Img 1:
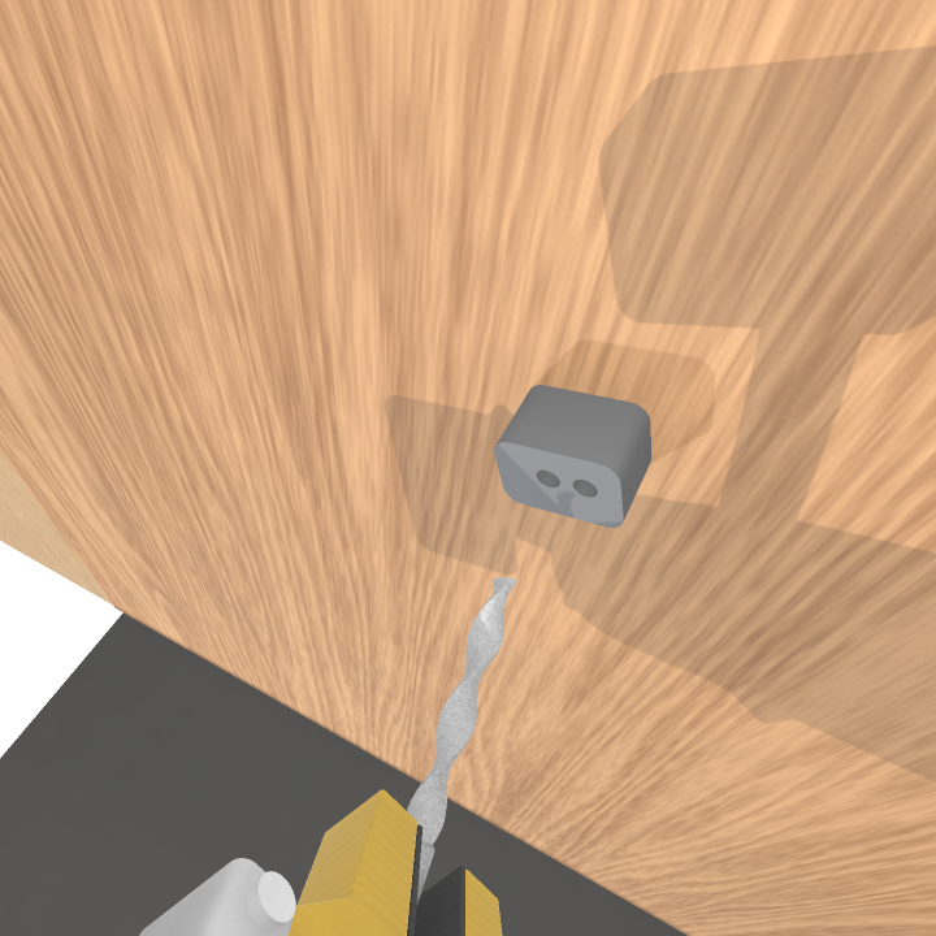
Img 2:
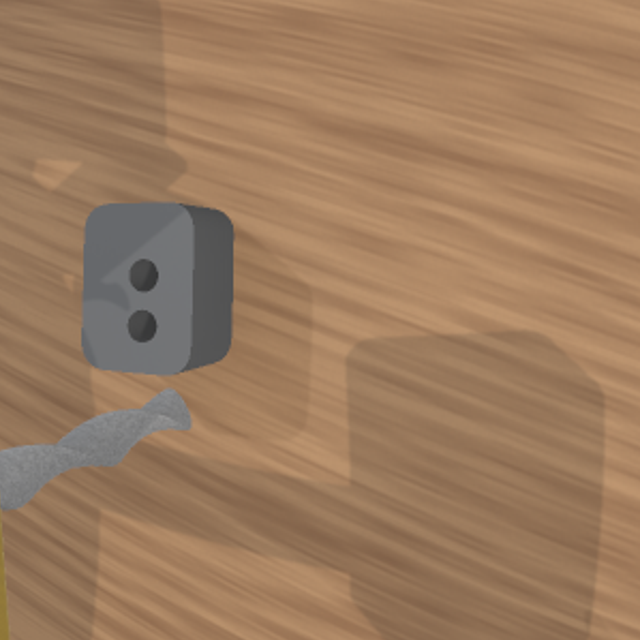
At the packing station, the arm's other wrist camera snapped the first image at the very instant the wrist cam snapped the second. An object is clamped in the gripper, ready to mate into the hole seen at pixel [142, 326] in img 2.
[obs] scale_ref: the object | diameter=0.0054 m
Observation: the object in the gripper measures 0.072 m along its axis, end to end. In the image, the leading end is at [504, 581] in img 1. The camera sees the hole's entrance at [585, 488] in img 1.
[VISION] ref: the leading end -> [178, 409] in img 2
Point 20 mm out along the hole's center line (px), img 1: [548, 560]
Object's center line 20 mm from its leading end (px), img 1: [464, 701]
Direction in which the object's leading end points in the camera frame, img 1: [0.32, -0.82, 0.47]
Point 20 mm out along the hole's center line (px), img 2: [80, 334]
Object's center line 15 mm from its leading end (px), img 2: [93, 446]
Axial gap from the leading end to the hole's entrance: 41.7 mm
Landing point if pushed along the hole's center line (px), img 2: [288, 366]
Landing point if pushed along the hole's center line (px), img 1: [599, 404]

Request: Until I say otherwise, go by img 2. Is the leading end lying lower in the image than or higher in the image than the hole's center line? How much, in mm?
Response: 12.2 mm lower

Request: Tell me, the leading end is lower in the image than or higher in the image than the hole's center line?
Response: Lower

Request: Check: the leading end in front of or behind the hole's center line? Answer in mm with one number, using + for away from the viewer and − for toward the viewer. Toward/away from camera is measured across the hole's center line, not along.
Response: -24.4

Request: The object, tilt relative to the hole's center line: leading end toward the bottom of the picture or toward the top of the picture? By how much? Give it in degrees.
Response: 4.0° up

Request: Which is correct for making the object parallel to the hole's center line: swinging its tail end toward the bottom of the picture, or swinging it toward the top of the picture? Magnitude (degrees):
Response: 4.0° up

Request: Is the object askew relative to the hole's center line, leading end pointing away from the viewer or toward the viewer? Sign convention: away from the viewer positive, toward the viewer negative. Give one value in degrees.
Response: -9.2

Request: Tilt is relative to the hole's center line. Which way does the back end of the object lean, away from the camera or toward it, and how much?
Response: Away from the camera, 9.2 degrees.

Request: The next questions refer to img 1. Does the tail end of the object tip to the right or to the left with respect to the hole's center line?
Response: Right

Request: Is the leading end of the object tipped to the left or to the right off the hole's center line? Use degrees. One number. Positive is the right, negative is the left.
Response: -8.8
